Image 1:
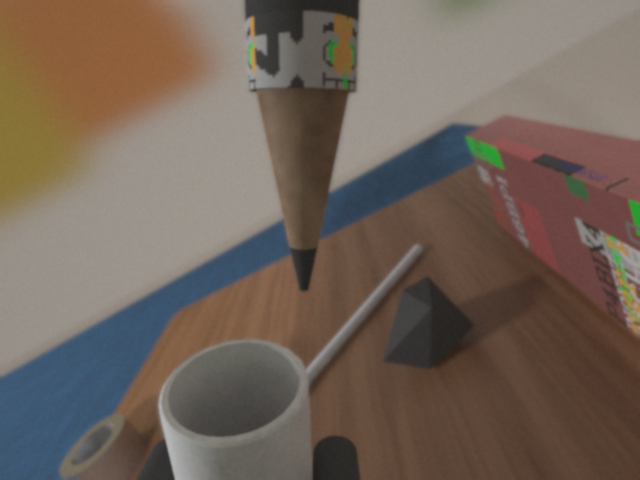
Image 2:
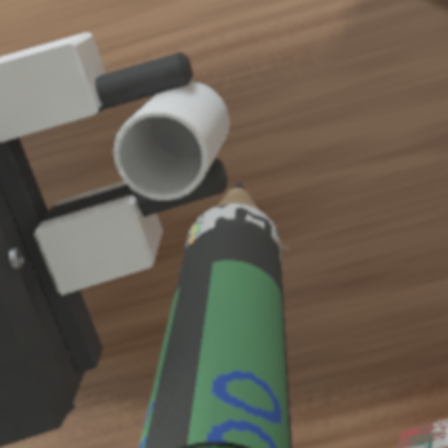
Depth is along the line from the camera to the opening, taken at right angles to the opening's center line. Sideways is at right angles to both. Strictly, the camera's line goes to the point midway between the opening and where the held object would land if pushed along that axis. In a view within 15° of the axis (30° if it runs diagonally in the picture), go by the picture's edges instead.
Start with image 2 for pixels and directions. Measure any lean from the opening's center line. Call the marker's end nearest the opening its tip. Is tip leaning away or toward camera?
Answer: away
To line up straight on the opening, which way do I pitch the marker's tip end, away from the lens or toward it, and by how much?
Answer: Toward the lens, 4°
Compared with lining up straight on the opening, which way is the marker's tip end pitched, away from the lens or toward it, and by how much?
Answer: Away from the lens, 4°
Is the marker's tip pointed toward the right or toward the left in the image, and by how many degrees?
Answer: Toward the left, 5°
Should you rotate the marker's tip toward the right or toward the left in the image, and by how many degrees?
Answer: Toward the right, 5°
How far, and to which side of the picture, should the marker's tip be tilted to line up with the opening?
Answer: 5° to the right
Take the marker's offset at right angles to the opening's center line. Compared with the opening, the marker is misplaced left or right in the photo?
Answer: Right
